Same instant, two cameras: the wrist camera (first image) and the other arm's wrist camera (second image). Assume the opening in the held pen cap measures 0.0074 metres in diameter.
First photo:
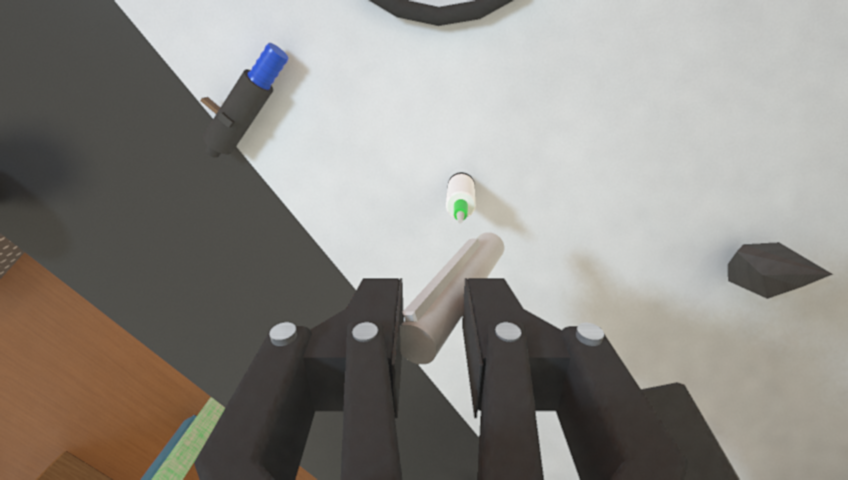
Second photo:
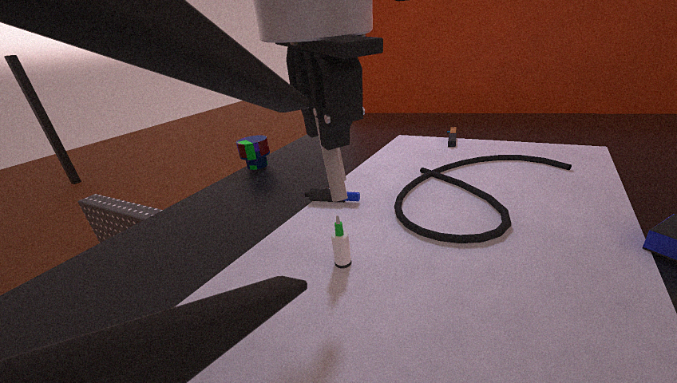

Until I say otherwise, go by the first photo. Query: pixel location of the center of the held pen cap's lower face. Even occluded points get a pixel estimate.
(489, 245)

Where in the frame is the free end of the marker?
(460, 221)

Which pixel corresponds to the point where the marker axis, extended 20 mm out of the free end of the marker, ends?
(459, 246)

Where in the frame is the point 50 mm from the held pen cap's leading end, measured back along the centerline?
(424, 332)

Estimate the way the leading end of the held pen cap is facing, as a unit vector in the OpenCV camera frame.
[0.44, -0.37, 0.82]

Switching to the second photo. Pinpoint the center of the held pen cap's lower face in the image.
(340, 199)

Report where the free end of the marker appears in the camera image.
(337, 215)

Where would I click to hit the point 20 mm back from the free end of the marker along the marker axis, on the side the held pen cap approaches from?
(334, 189)

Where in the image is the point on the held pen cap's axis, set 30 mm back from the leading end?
(330, 153)

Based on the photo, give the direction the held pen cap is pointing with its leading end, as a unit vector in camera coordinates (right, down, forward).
[0.20, 0.97, 0.10]

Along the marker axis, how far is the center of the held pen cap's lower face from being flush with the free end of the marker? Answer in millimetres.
17 mm

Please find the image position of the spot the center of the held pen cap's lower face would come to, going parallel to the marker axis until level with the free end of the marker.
(342, 222)

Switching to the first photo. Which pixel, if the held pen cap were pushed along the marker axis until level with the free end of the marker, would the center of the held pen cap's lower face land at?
(487, 224)

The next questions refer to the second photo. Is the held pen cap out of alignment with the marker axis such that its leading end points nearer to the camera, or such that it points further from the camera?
Nearer

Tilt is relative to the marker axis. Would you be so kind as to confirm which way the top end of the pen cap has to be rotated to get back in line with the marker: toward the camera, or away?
Toward

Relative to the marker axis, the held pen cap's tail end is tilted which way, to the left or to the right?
Left

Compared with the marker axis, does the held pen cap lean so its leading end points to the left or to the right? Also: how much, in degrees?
Right, 5°

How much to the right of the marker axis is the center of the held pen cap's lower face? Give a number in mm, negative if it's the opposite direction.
3

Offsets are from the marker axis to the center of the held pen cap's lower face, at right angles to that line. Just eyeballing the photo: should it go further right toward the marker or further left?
It should go further left.

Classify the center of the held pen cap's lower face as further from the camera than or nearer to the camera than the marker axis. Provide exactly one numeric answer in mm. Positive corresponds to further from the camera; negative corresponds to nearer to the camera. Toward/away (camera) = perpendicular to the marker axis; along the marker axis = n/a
-10

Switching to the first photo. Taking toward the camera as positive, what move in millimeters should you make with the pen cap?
2 mm

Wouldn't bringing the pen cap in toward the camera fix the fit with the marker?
Yes

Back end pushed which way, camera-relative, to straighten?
Away from the camera.

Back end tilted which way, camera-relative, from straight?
Toward the camera.

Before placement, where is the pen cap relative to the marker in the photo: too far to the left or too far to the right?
It's too far to the right.

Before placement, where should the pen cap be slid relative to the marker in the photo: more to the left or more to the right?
It should be slid more to the left.
